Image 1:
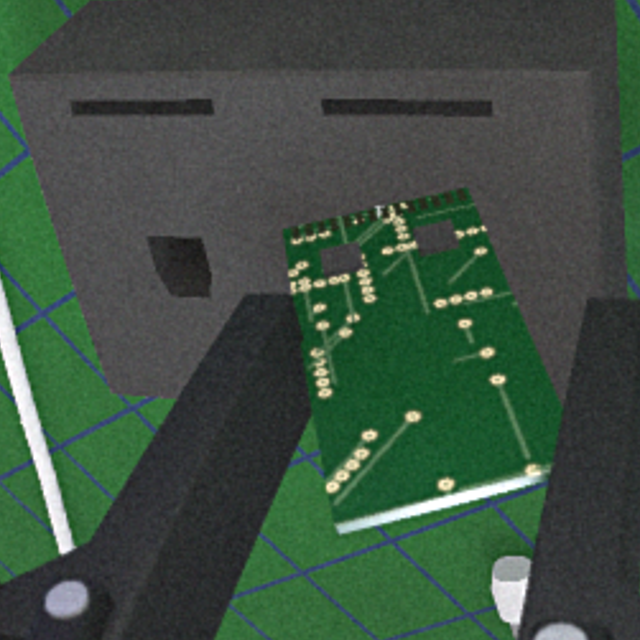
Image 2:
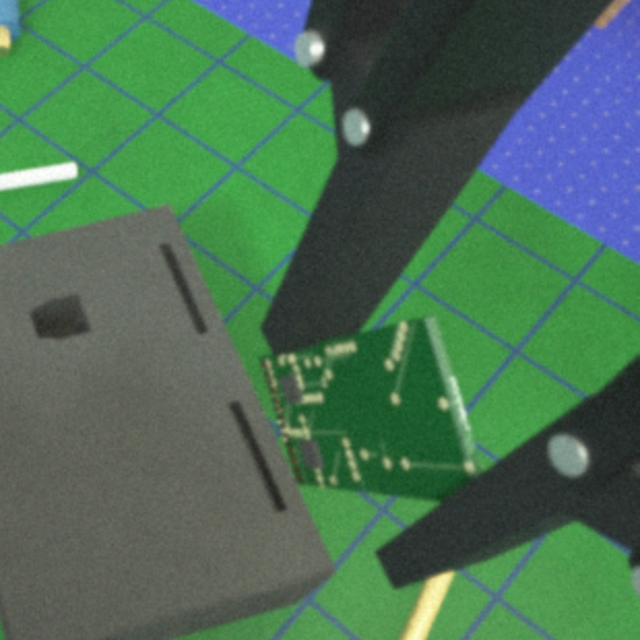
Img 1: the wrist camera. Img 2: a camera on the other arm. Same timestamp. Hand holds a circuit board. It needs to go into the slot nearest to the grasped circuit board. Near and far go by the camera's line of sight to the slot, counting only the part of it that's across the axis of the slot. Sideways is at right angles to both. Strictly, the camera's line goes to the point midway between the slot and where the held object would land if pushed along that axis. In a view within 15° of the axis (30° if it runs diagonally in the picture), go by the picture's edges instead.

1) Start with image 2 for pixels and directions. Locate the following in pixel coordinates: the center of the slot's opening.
(256, 454)
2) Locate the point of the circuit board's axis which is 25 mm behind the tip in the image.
(333, 416)
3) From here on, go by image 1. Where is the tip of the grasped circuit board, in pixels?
(375, 211)
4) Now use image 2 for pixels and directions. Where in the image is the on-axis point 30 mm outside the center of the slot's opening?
(288, 404)
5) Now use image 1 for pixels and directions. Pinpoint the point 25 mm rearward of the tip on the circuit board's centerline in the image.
(401, 302)
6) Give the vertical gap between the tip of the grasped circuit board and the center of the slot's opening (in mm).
29
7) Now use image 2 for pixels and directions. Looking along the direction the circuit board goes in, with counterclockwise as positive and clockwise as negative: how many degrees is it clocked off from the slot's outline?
1.7°
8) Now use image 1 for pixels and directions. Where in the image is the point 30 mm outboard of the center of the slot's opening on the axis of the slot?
(355, 200)
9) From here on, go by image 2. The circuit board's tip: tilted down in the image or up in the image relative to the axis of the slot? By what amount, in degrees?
23.1° up
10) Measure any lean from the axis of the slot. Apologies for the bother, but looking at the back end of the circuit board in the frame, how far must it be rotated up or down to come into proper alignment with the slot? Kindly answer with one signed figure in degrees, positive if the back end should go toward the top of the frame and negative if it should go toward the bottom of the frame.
+23.1°
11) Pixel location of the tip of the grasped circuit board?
(280, 419)
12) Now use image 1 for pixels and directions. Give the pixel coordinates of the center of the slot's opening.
(405, 107)
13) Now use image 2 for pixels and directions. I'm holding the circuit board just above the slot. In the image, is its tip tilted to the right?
No
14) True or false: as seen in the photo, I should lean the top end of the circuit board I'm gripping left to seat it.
True
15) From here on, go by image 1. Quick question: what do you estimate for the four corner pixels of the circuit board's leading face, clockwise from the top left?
(282, 228), (467, 186), (468, 194), (284, 237)
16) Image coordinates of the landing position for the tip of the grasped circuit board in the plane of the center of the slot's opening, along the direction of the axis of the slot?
(420, 121)
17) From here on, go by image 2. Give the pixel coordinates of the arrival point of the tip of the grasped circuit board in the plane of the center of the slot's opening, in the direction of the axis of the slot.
(250, 466)
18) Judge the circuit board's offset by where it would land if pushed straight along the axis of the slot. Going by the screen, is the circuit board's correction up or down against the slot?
The correction is up on the screen.
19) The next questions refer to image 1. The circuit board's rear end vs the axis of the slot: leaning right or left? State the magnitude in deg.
20.1° right
